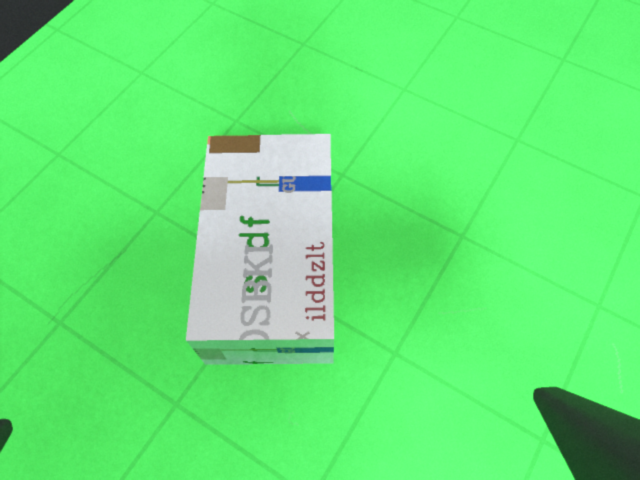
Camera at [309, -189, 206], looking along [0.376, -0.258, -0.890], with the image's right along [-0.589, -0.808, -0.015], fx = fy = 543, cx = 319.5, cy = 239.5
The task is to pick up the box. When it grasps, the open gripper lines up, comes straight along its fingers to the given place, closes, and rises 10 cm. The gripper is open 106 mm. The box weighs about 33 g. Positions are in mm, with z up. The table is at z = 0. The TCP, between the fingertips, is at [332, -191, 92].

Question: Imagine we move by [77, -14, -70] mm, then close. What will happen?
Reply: It's held firmly, and lifts cleanly.
